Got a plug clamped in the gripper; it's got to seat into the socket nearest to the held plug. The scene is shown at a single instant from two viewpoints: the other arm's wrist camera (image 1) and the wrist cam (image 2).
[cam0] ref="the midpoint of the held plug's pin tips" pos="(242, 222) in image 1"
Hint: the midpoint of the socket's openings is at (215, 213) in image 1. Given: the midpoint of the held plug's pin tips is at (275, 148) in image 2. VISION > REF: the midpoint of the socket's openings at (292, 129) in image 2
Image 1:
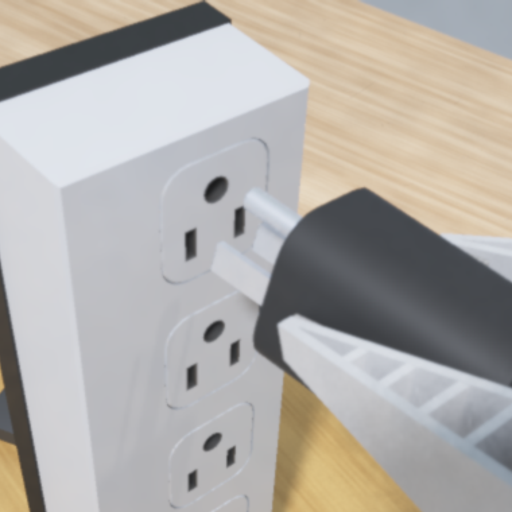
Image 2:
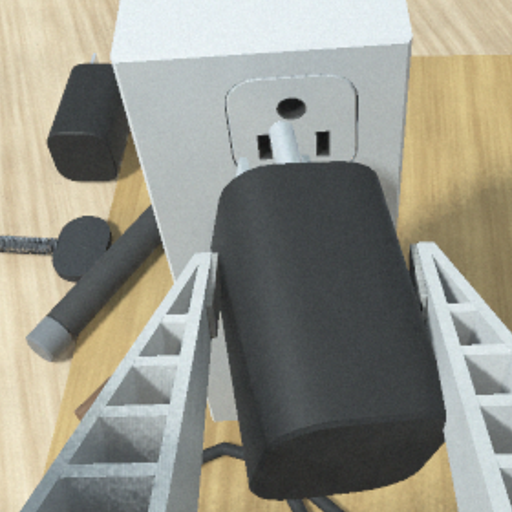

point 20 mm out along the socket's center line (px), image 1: (280, 266)
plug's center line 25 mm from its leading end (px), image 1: (344, 292)
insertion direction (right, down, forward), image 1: [-0.69, -0.59, 0.42]
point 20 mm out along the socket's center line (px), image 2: (295, 200)
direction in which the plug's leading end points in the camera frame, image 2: [-0.15, -0.81, 0.57]
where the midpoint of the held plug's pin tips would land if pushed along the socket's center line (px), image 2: (275, 105)
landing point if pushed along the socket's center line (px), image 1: (202, 190)
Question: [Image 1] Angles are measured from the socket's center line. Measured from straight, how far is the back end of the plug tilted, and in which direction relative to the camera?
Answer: 10°, away from the camera
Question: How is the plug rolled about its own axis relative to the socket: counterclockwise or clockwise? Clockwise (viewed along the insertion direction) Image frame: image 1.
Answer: clockwise
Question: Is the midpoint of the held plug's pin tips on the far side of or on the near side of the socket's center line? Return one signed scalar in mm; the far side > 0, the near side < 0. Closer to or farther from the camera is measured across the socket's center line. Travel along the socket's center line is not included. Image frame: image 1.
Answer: -7.7
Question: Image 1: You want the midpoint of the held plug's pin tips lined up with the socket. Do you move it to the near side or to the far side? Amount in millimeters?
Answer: 7.7 mm to the far side
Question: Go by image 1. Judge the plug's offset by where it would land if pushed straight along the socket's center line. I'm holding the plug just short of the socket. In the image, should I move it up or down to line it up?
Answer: down
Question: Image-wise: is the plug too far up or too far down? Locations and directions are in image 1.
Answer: Too far up
